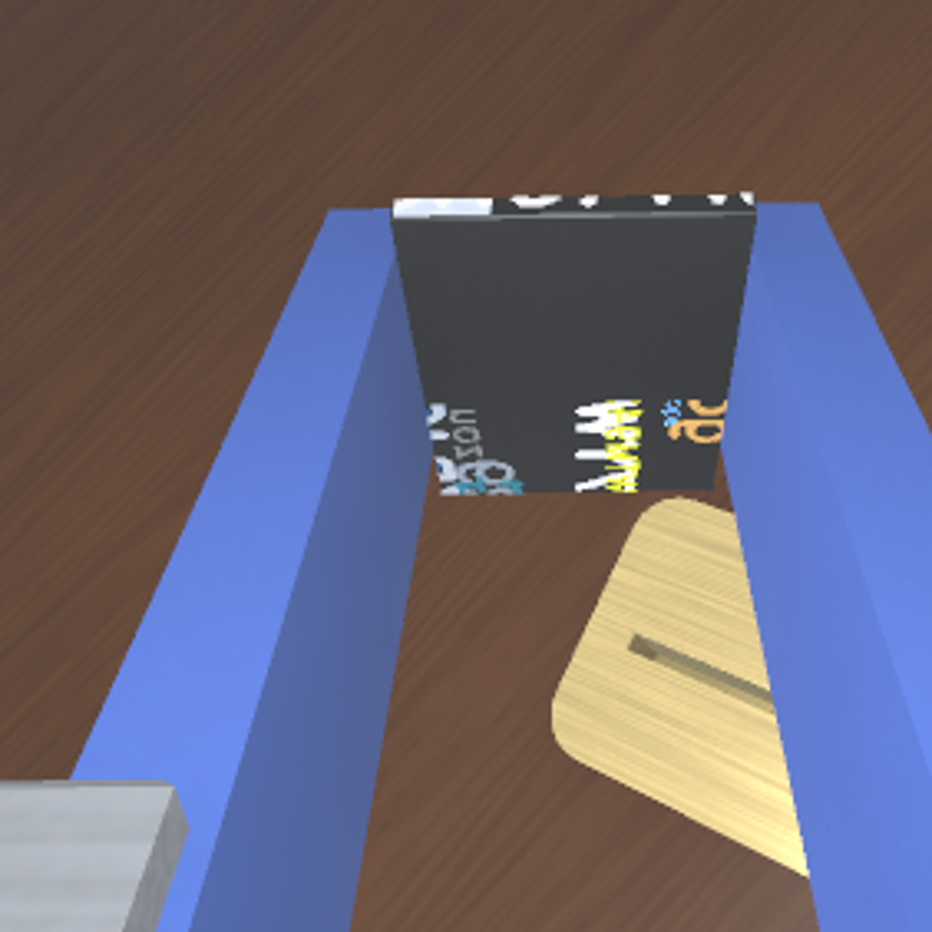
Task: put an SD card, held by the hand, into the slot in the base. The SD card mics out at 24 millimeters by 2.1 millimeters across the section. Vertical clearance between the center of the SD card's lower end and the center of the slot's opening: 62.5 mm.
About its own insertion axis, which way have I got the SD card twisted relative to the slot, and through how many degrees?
Counterclockwise, through 30 degrees.
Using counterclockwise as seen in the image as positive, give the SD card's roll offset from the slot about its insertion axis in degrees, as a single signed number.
30
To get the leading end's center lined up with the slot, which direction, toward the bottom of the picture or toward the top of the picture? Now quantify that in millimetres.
down, 2 mm
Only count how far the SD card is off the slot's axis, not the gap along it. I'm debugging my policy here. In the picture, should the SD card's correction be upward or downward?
Downward
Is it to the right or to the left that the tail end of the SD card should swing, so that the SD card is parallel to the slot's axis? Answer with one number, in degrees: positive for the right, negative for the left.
-18
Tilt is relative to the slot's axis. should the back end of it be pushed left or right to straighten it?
left
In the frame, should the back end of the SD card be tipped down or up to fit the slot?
down
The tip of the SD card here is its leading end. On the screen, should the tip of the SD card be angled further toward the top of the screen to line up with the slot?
Yes
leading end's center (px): (577, 484)
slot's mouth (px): (707, 673)
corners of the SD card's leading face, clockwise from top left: (444, 476), (710, 472), (712, 491), (442, 495)
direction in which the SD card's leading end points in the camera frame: [0.01, 0.63, 0.77]
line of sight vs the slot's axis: 18°
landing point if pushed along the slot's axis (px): (723, 655)
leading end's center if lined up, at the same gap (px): (551, 511)
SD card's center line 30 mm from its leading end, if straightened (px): (428, 309)
